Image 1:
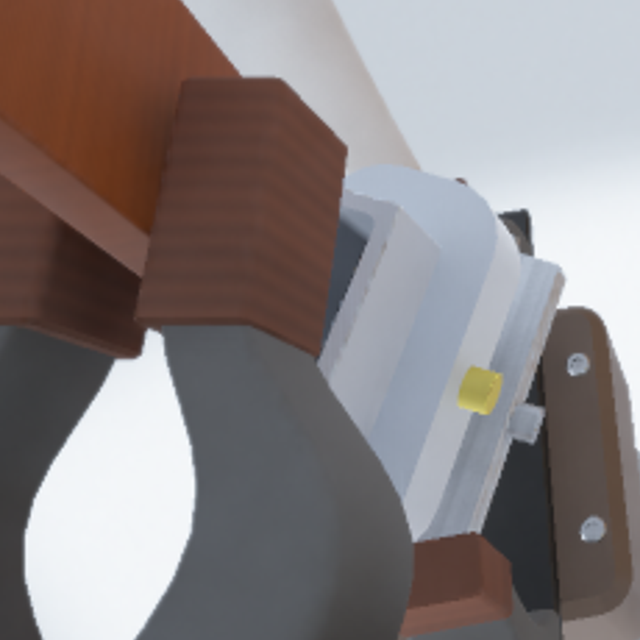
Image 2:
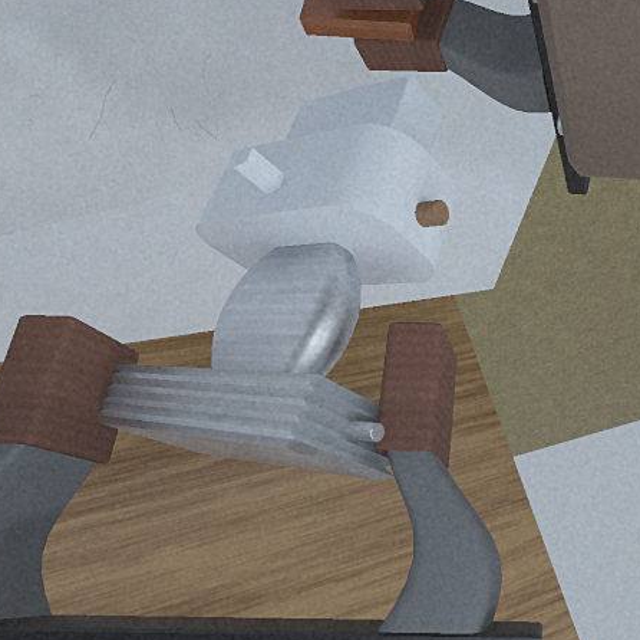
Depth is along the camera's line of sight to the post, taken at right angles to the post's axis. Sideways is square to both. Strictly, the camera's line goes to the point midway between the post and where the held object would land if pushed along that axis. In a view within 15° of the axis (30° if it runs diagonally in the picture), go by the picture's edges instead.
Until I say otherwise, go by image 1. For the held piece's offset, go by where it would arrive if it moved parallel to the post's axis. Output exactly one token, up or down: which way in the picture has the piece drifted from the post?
down
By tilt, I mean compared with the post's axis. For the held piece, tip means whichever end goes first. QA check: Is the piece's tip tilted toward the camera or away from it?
The tip is tilted 6° toward the camera.
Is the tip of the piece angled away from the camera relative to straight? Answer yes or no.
no
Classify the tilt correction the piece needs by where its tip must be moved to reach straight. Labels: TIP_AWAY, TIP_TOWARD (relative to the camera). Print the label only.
TIP_AWAY
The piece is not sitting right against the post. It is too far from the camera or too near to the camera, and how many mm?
Too near to the camera, by 6 mm.
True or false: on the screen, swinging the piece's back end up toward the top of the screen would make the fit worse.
True
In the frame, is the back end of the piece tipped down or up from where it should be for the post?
up
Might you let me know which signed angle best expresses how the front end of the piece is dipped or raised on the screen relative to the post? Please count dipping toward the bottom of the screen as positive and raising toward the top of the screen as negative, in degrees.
+5°
